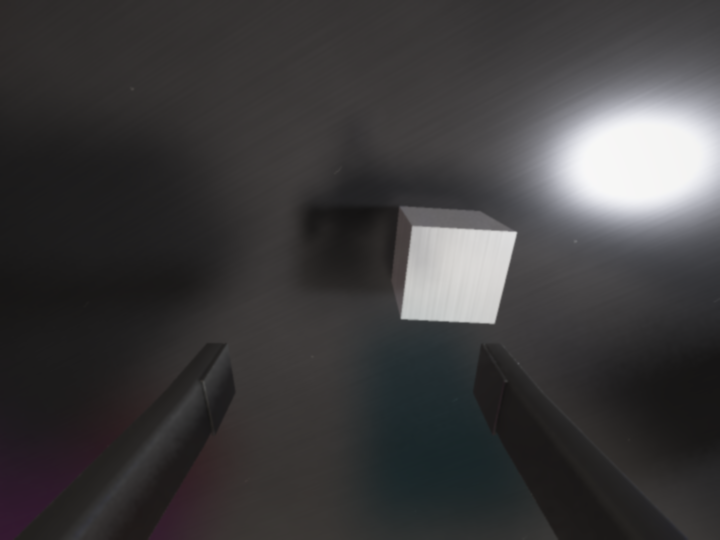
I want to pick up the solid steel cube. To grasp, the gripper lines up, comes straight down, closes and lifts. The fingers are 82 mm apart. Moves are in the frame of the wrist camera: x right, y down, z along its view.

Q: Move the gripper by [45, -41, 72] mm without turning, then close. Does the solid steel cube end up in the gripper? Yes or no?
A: Yes
